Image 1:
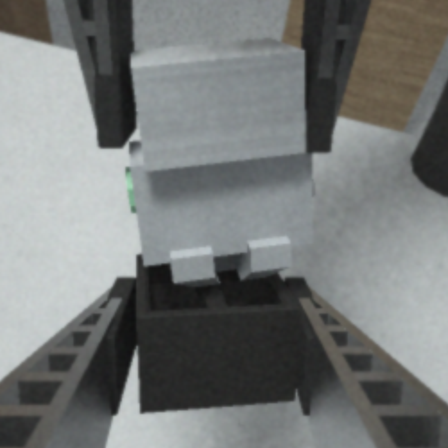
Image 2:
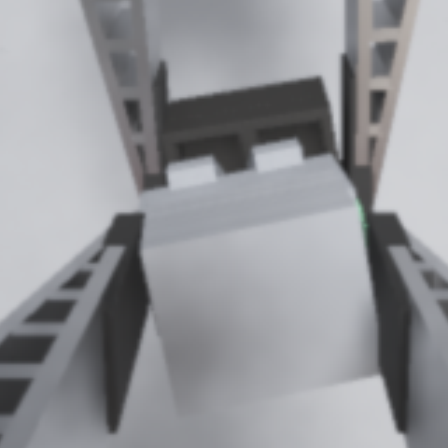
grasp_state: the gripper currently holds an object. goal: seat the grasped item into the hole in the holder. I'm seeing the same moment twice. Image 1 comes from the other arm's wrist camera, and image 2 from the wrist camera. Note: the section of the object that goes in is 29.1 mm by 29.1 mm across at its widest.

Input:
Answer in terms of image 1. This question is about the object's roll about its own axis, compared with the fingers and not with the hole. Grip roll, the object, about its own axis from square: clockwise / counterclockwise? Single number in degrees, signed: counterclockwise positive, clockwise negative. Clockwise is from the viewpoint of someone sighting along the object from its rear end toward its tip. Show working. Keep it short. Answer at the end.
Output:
Across its tip, its midline runs from (191, 269) to (257, 260)
Square in the fingers, that would run from (191, 266) to (257, 263)
So it's rolled about 10° counterclockwise
So: 10
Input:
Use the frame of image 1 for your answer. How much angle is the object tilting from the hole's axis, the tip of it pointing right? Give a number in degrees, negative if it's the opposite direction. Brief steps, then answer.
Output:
Tip at (224, 265)
50 mm back along its center line: (210, 78)
If it were straight, that would be at (227, 75)
The difference has a component of 16.9 px left
At about 4.19 px/mm, that's 16.9 / 4.19 = 4.0 mm
Its rear end leans asin(4.0 / 50) = 5° that way, so its tip points right
So: 5
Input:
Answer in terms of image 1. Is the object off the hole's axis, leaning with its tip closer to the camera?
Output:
no
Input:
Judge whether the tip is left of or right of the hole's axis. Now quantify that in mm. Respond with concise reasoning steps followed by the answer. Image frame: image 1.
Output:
Tip at (224, 265), hole at (209, 277)
Gap along the axis ≈ 3.9 mm
Pushed straight in, it lands at (224, 278)
Its miss has a component of 15.0 px right
Scale that way ≈ 3.65 px/mm
Offset = 15.0 / 3.65 = 4.1 mm
So: right, 4.1 mm
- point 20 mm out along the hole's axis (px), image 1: (209, 207)
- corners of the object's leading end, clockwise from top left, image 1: (187, 254), (250, 246), (265, 277), (195, 287)
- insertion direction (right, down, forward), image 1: [-0.01, 0.95, 0.30]
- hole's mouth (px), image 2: (259, 200)
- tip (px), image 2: (242, 205)
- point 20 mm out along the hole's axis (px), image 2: (261, 239)
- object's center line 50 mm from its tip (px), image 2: (262, 297)
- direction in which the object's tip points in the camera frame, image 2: [-0.07, -0.17, 0.98]
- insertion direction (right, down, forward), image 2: [0.00, -0.28, 0.96]
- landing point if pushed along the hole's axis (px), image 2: (242, 198)
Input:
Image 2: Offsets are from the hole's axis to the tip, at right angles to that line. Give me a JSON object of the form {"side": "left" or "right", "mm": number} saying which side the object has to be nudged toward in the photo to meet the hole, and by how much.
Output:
{"side": "right", "mm": 4.1}
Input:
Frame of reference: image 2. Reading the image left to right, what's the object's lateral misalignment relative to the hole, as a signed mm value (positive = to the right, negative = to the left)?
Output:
-4.1 mm
